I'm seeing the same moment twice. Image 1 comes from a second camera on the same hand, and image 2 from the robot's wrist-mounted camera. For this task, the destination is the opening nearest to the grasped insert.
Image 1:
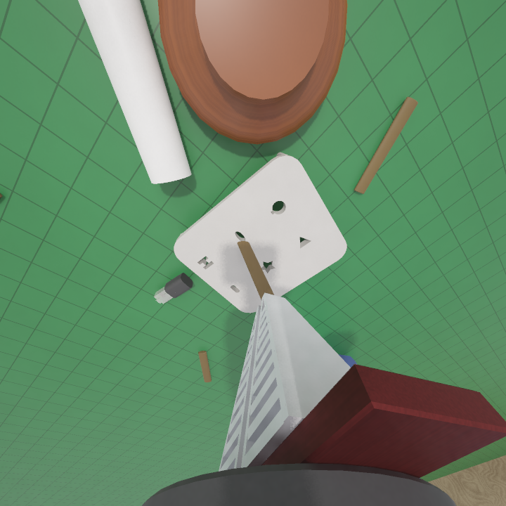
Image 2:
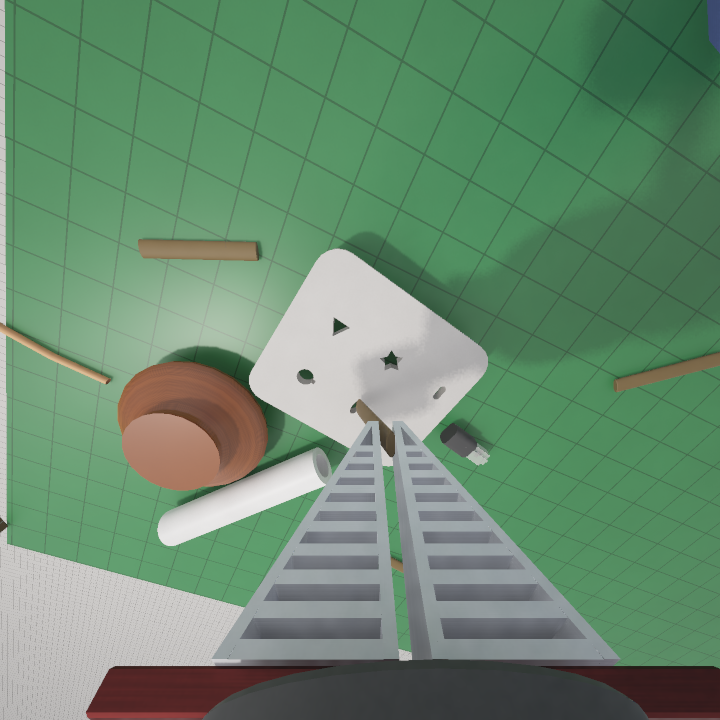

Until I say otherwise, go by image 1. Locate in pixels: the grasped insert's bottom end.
(243, 242)
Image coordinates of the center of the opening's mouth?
(240, 236)
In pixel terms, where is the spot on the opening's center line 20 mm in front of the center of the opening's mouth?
(241, 249)
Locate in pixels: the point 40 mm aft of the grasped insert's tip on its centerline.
(262, 285)
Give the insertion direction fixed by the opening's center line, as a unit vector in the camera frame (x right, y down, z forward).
[-0.11, -0.51, 0.85]
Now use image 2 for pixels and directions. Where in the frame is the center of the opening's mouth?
(355, 407)
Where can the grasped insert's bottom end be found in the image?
(359, 407)
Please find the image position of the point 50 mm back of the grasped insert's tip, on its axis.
(380, 432)
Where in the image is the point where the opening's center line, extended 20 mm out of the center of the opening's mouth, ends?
(354, 426)
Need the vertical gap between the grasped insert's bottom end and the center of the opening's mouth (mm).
4.3 mm
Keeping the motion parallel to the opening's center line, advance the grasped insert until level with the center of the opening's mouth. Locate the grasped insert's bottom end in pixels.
(359, 403)
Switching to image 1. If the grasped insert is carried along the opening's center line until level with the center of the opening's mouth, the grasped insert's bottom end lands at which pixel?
(242, 240)
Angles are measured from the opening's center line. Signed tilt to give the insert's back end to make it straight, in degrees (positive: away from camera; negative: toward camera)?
-18°
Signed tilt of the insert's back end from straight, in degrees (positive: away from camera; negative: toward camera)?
+18°
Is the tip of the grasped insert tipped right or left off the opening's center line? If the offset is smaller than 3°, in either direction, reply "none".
Left
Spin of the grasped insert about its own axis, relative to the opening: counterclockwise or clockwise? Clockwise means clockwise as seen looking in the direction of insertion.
Counterclockwise
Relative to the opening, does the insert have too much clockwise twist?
No.
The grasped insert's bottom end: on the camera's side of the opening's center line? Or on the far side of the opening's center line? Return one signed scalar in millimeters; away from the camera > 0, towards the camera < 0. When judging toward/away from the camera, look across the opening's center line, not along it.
+3.1
